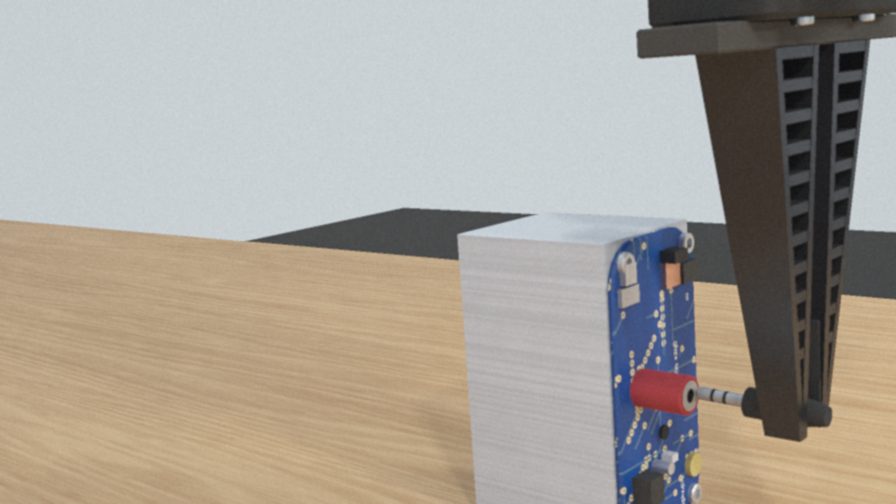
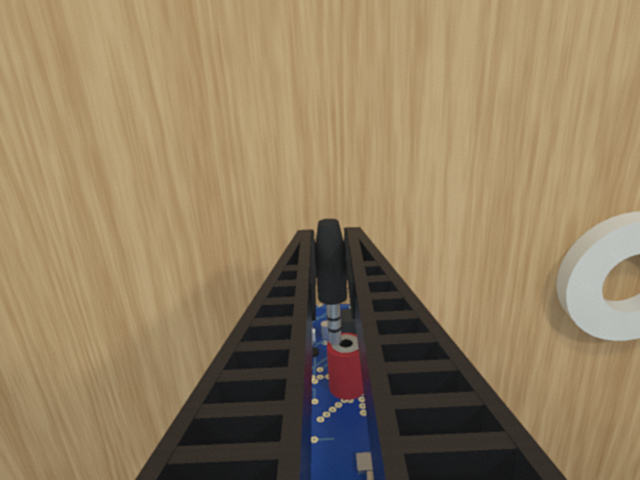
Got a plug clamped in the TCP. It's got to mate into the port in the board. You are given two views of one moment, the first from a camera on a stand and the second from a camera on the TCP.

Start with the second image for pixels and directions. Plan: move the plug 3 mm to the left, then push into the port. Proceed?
No. That move goes the wrong way. Move the plug 3 mm to the right. Then slide it straight in.
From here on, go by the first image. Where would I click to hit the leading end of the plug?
(698, 392)
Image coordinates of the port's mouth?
(690, 395)
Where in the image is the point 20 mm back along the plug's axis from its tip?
(770, 406)
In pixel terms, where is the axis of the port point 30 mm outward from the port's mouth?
(800, 414)
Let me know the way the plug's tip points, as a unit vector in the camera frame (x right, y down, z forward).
[-0.75, -0.08, 0.66]
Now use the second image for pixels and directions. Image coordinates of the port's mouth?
(345, 343)
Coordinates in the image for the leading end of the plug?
(335, 342)
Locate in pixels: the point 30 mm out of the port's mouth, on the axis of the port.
(341, 243)
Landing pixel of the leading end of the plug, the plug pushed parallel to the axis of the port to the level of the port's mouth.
(335, 344)
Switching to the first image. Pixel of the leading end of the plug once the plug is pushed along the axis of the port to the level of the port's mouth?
(695, 392)
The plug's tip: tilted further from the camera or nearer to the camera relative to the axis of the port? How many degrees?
1° nearer
